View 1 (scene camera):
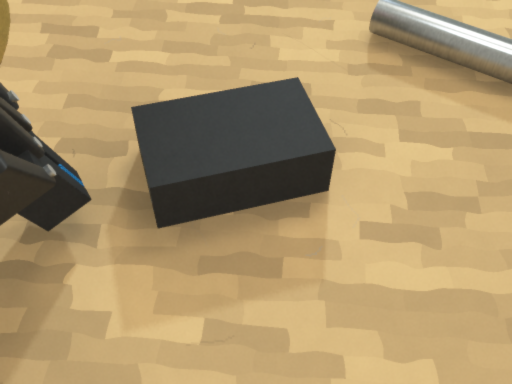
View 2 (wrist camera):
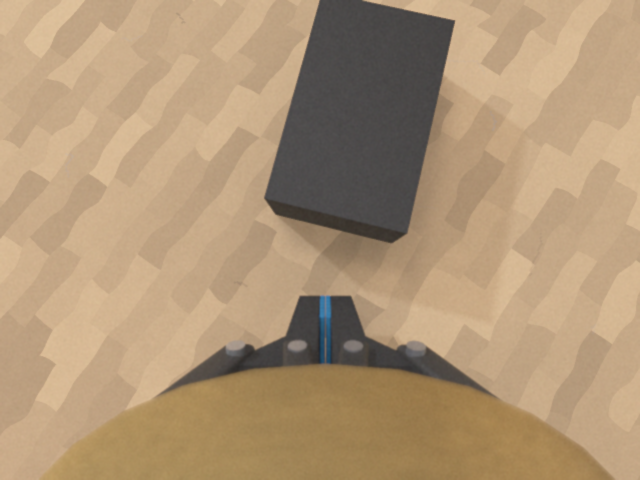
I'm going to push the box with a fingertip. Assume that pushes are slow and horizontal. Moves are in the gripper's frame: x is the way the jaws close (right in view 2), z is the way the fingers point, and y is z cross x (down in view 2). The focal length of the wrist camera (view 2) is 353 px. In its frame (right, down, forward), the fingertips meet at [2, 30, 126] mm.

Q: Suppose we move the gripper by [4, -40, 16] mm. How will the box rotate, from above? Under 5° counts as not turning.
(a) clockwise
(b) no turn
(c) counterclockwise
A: b

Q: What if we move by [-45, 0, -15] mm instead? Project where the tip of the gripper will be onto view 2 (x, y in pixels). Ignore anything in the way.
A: [181, 347]

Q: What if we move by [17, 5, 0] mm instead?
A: [371, 337]

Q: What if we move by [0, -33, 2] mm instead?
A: [325, 231]
